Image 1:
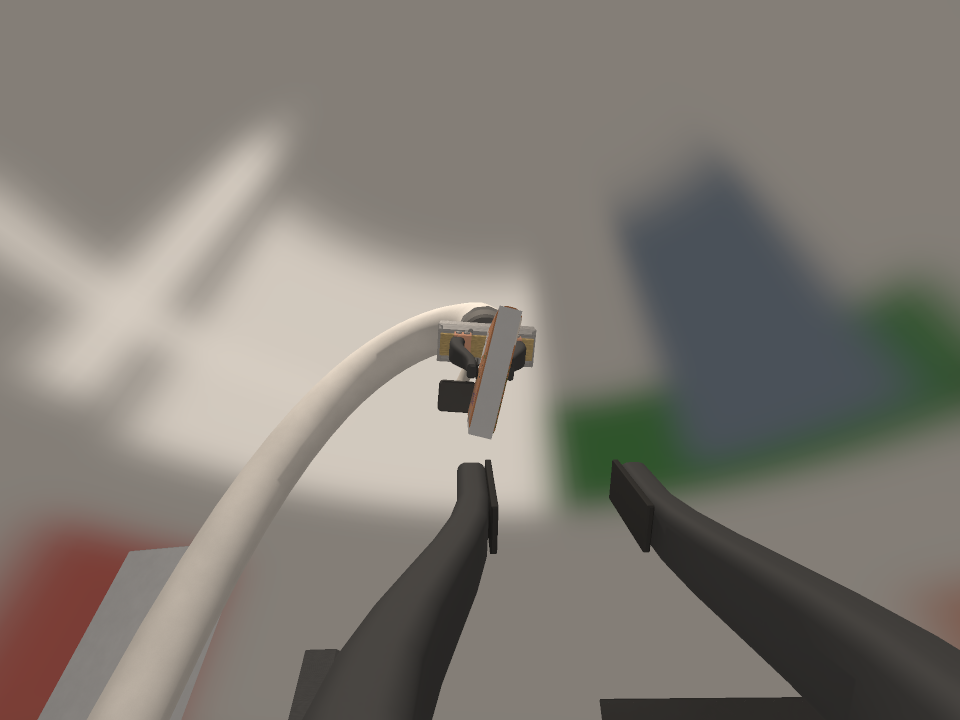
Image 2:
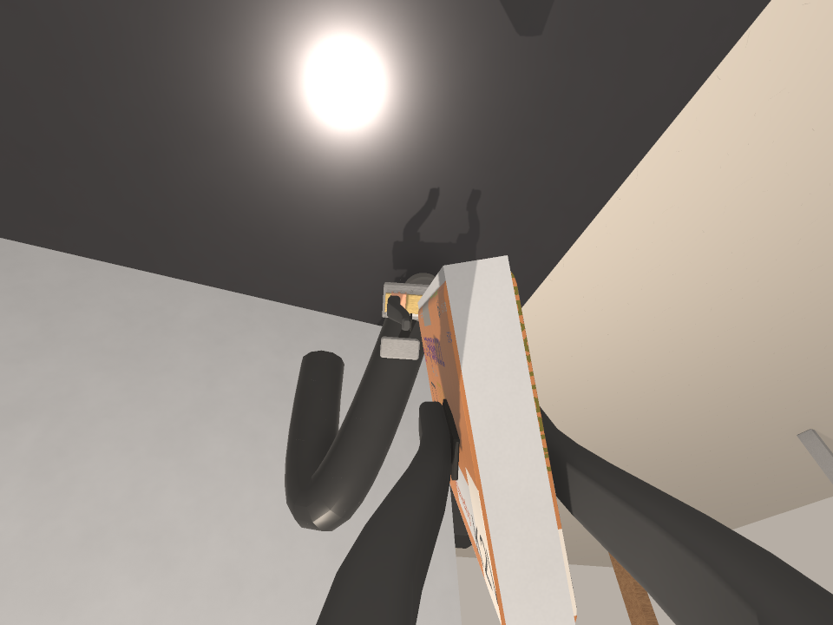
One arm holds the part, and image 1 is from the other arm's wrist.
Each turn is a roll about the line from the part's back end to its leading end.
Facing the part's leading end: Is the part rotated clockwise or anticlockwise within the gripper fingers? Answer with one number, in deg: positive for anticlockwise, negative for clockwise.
-10

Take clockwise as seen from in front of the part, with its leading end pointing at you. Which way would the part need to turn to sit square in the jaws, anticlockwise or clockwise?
Anticlockwise

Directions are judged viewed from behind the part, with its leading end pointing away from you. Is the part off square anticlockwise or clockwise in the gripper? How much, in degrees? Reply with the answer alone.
10 degrees anticlockwise
